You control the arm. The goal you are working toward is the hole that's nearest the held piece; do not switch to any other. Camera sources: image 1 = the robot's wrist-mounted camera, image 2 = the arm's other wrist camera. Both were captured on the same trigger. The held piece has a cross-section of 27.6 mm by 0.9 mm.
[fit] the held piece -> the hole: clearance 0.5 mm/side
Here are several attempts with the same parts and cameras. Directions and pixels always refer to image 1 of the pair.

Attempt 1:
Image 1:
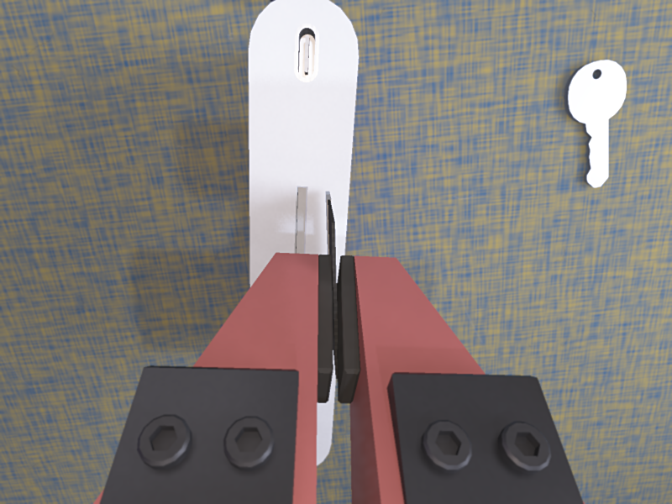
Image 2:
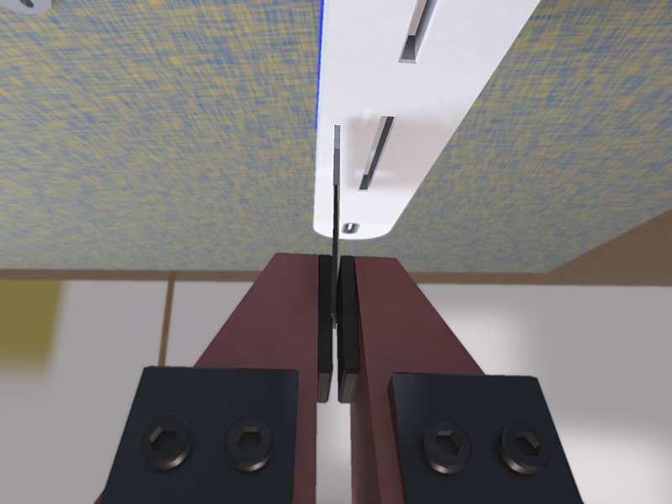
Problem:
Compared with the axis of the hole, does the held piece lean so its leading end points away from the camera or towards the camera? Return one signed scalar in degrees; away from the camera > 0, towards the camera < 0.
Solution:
0
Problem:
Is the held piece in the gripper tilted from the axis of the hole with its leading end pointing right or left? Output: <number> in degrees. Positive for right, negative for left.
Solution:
0
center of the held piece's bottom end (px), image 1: (329, 251)
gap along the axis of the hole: 0.13 cm

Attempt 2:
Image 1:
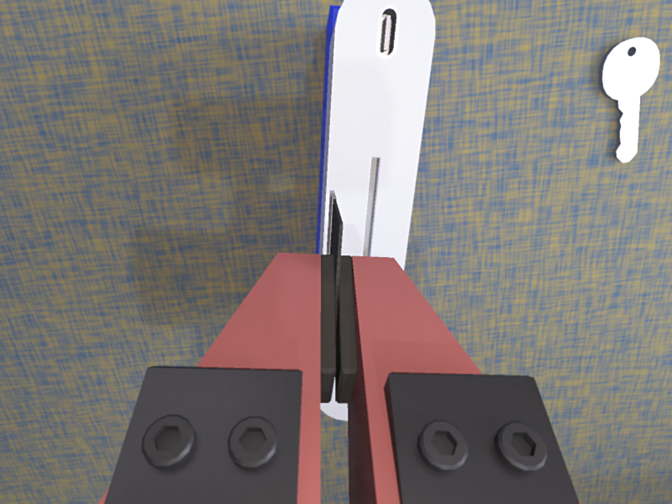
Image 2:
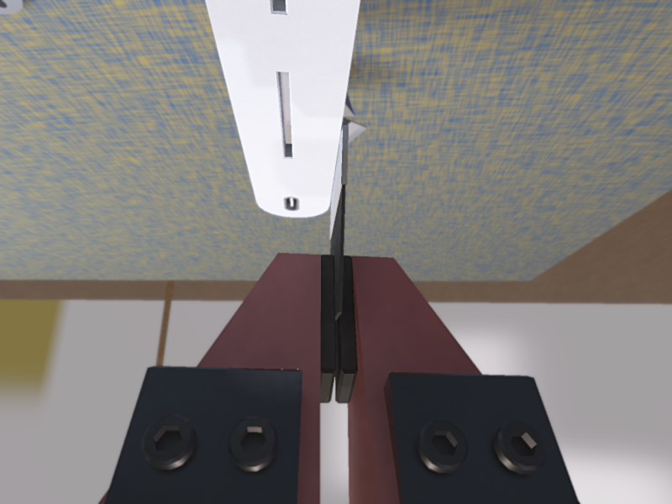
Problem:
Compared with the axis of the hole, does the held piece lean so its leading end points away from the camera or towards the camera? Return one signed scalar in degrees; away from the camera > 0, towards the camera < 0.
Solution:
2
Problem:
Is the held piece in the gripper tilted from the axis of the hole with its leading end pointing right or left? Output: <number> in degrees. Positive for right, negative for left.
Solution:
-1
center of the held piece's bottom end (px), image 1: (328, 250)
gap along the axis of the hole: 1.25 cm

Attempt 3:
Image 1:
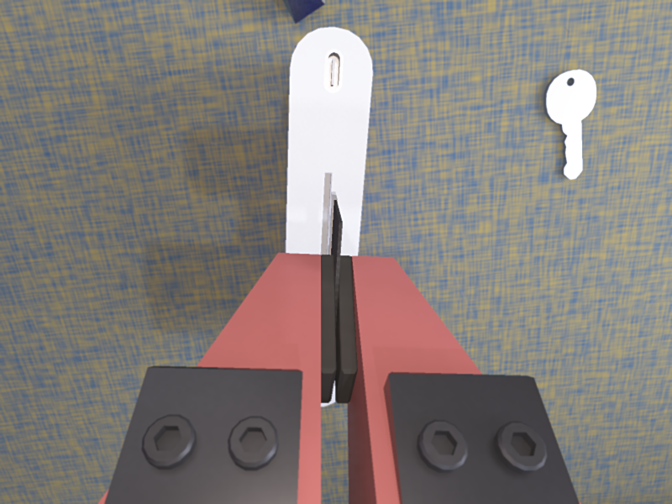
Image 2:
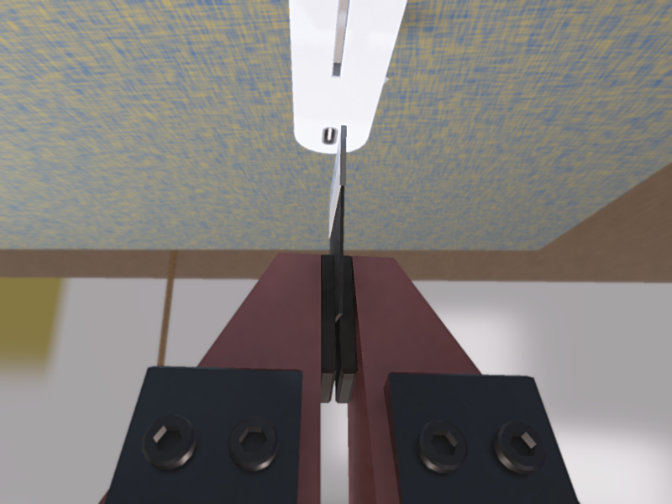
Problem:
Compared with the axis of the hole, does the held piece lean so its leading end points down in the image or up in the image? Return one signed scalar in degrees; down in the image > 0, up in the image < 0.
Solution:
0
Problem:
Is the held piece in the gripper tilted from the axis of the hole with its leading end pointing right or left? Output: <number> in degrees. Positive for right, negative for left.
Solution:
0
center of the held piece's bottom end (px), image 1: (329, 252)
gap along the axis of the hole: 2.98 cm

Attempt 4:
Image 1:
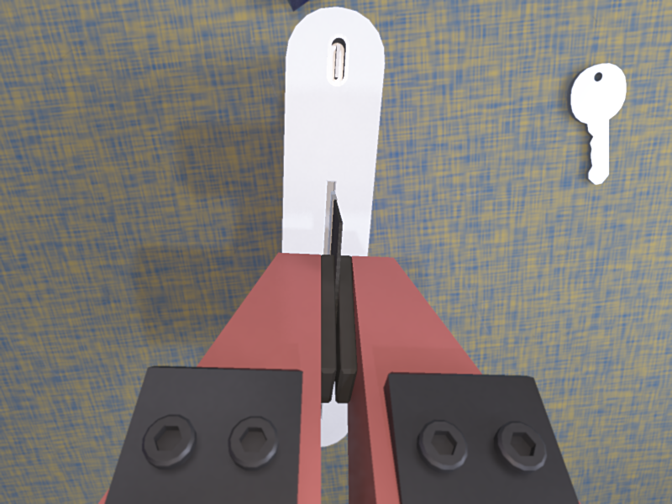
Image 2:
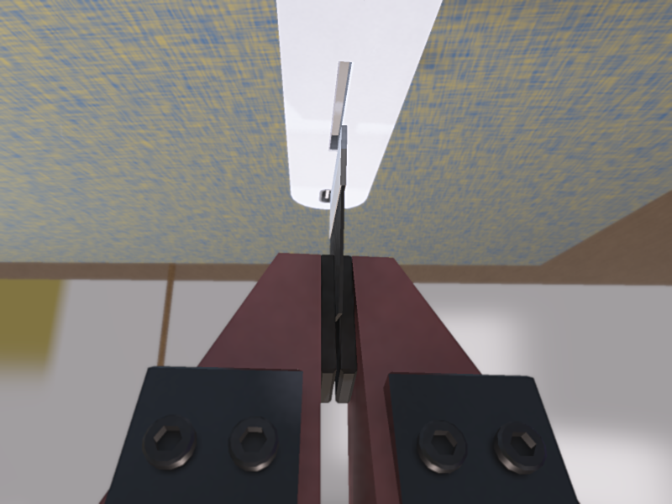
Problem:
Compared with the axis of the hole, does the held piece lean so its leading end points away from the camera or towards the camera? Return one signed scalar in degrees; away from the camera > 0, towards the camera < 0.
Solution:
0
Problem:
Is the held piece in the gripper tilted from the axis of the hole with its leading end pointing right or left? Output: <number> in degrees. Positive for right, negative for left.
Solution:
0
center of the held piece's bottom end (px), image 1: (329, 251)
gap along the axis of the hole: 1.08 cm

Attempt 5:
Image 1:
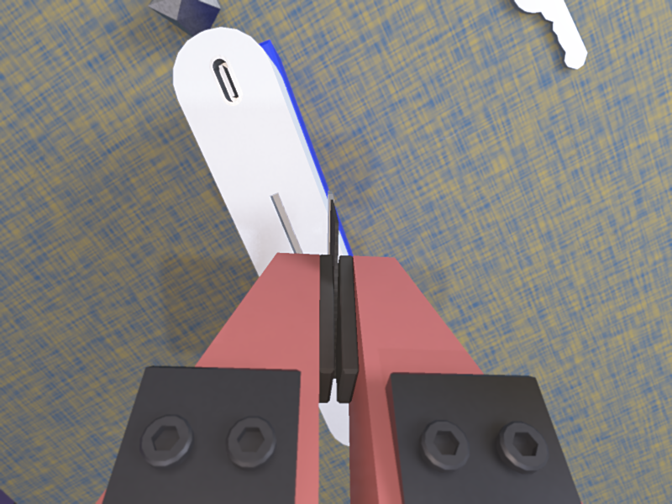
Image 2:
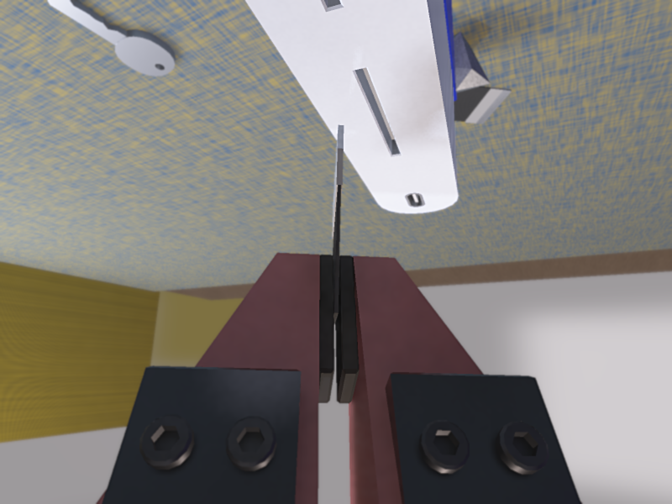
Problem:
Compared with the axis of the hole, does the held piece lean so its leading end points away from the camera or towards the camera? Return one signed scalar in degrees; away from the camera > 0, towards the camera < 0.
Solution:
0
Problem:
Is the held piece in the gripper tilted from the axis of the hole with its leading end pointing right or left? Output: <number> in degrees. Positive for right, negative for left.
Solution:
0
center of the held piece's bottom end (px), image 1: (329, 251)
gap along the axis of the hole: 0.87 cm

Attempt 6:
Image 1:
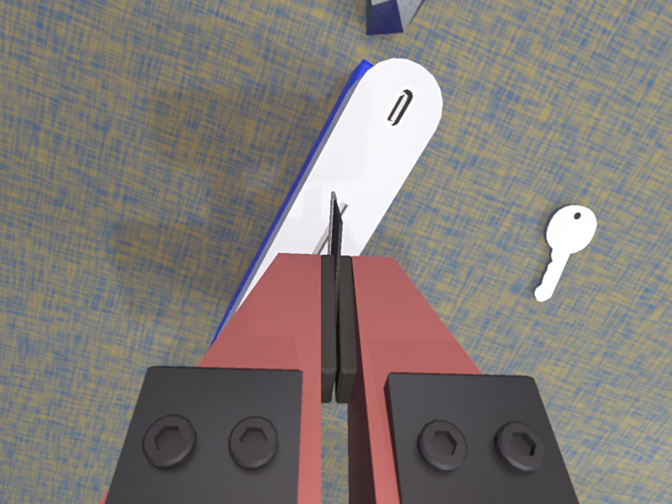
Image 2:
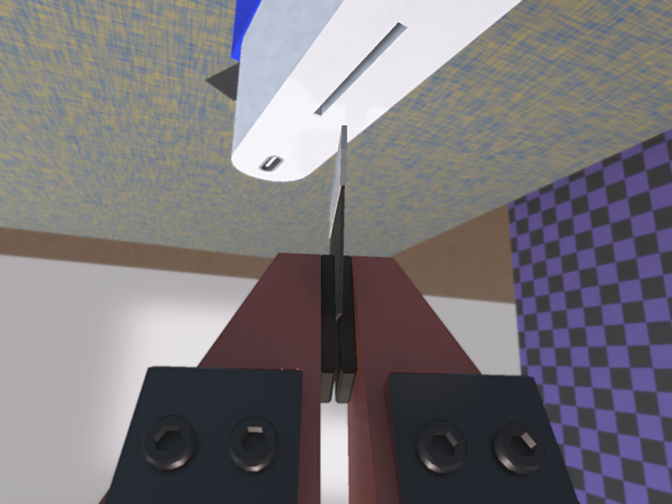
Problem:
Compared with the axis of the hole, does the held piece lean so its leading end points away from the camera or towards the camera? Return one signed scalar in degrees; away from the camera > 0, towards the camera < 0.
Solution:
0
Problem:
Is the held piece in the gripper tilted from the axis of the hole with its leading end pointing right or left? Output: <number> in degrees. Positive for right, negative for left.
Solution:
0
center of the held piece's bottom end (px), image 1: (329, 251)
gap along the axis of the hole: 1.56 cm
